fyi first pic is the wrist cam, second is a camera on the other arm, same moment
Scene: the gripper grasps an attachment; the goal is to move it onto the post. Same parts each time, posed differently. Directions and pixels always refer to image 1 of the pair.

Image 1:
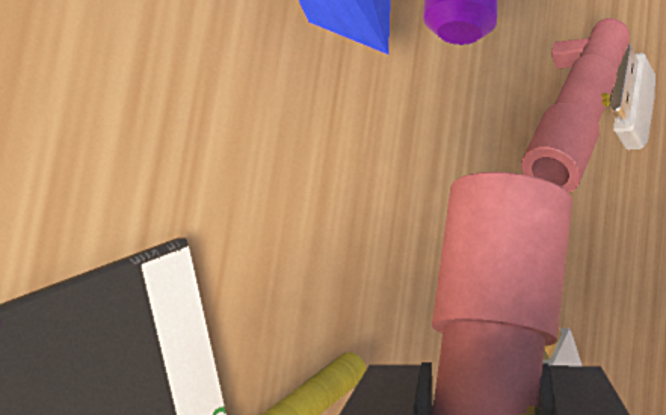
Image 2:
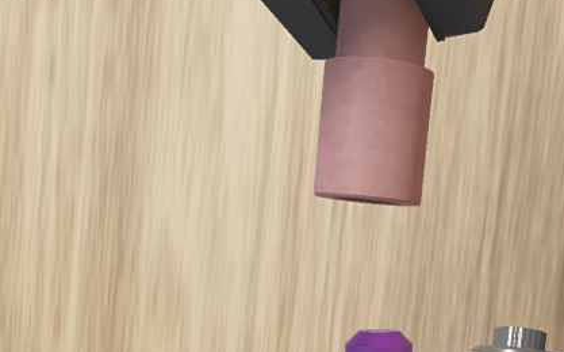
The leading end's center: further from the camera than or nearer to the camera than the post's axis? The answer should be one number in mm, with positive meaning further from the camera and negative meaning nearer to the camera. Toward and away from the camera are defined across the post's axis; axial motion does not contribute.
8.7
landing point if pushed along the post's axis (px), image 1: (515, 67)
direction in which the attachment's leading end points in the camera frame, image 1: [0.13, -0.97, 0.21]

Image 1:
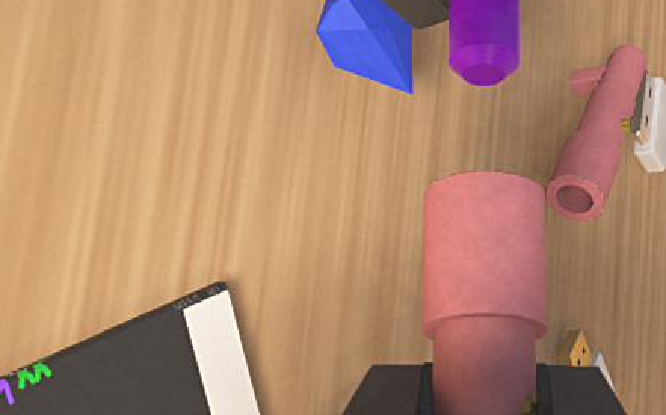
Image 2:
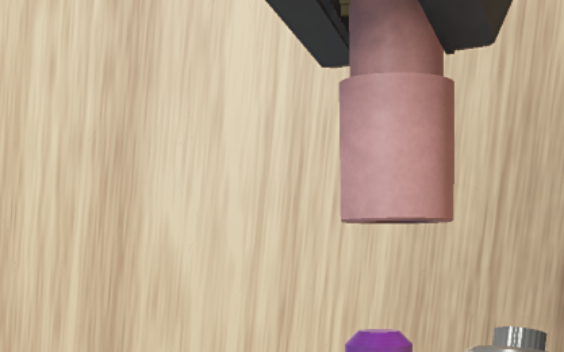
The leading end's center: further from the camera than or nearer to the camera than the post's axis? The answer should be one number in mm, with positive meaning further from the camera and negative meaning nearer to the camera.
5.1
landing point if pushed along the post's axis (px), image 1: (484, 93)
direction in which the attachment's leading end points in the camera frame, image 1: [0.00, -0.96, 0.29]
